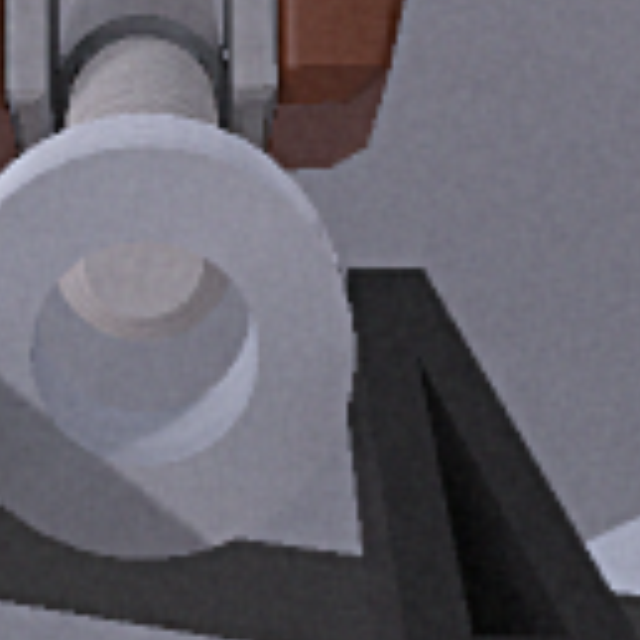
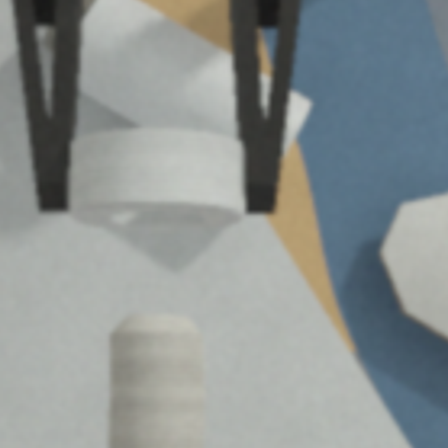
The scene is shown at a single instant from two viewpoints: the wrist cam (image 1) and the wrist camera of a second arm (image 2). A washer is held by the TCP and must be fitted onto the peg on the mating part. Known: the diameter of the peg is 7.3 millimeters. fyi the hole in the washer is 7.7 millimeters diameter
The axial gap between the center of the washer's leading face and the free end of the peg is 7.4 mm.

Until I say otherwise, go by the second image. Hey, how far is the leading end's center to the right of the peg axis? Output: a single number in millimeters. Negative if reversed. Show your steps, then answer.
Leading end at (156, 219), peg at (156, 317)
Gap along the axis ≈ 7.4 mm
Pushed straight on, it lands at (156, 316)
Its miss has a component of 0.0 px right
Scale that way ≈ 12.81 px/mm
Offset = 0.0 / 12.81 = 0.0 mm
Final answer: 0.0
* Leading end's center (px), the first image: (144, 306)
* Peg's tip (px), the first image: (143, 258)
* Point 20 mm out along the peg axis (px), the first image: (145, 420)
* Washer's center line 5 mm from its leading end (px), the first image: (144, 346)
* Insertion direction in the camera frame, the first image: [0.00, -0.07, 1.00]
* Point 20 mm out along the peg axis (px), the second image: (156, 68)
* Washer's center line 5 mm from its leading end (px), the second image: (156, 157)
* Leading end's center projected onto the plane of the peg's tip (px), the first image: (143, 254)
